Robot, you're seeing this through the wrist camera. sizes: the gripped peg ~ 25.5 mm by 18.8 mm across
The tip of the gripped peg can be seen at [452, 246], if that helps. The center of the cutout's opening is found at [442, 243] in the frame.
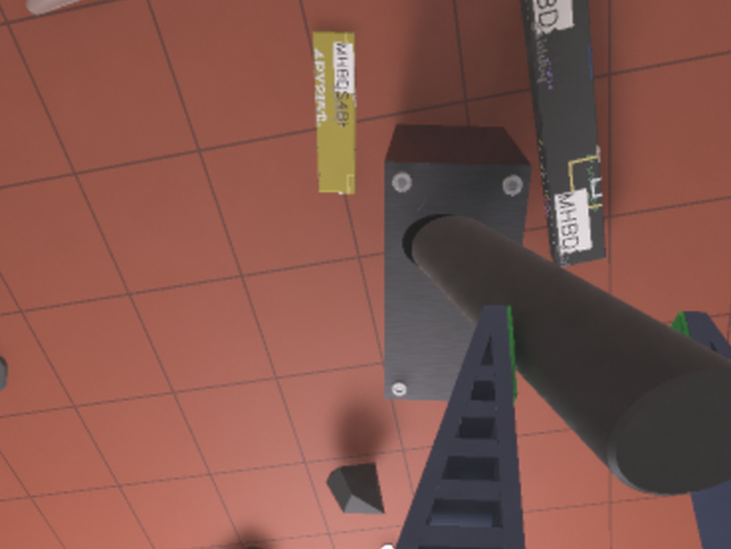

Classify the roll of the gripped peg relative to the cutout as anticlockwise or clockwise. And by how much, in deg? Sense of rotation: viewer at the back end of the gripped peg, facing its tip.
0°
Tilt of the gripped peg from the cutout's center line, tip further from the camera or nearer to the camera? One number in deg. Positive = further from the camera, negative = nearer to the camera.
5
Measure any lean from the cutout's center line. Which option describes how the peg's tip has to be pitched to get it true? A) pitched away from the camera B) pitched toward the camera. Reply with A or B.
B
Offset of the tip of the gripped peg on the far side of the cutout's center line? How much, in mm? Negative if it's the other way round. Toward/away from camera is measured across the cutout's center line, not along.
-2.6
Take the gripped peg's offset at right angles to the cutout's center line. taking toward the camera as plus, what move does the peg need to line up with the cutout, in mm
-2.6 mm
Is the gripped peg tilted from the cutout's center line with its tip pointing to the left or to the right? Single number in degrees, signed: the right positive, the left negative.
-14
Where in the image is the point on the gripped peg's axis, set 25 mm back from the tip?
[478, 267]
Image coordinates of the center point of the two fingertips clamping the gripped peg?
[586, 329]
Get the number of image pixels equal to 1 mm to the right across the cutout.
3.1
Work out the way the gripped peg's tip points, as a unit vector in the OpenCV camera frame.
[-0.22, -0.41, 0.89]
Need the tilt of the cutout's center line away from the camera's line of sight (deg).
18
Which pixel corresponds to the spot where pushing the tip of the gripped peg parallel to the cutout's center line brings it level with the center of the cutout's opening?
[450, 234]
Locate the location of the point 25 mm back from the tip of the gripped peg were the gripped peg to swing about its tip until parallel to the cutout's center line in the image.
[455, 277]
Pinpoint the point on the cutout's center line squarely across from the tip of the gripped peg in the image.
[443, 256]
